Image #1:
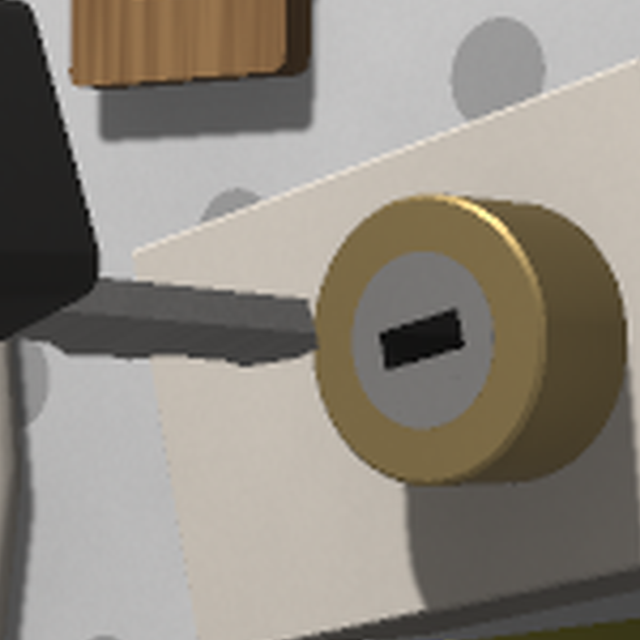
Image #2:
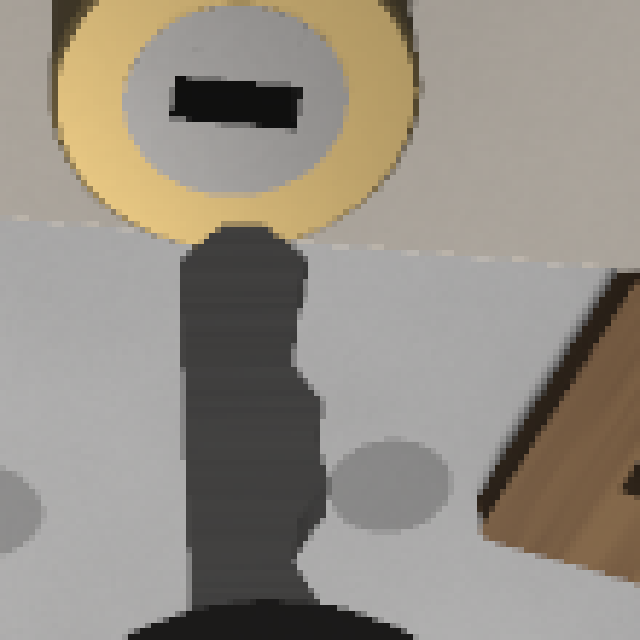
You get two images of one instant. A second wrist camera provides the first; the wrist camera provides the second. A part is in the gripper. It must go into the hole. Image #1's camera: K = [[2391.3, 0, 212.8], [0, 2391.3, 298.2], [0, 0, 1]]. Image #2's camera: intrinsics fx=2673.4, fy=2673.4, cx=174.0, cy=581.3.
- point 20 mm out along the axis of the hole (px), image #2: x=248, y=317
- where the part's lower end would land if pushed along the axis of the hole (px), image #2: x=234, y=102

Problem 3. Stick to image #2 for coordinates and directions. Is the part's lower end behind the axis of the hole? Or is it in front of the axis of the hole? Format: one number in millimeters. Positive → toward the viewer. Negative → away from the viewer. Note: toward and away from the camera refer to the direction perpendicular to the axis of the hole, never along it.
0.0
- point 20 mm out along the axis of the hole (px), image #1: x=239, y=335
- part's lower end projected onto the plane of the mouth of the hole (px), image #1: x=422, y=339
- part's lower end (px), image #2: x=242, y=241
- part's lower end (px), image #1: x=304, y=336
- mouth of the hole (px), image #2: x=235, y=102
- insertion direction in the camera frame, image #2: [-0.02, -0.69, 0.73]
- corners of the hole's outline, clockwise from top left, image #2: x=174, y=75, x=303, y=86, x=295, y=129, x=168, y=118
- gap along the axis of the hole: 13.4 mm
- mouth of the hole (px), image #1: x=421, y=339

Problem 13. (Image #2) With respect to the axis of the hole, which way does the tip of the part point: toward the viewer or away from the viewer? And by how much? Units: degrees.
toward, 2°

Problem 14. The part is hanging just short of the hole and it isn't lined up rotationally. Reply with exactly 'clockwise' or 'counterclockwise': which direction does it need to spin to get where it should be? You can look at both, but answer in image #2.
clockwise

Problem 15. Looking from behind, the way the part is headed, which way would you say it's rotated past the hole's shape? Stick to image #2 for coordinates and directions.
Counterclockwise.
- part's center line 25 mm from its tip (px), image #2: x=262, y=574
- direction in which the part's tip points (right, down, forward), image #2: [-0.02, -0.72, 0.69]
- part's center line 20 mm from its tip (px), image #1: x=95, y=318
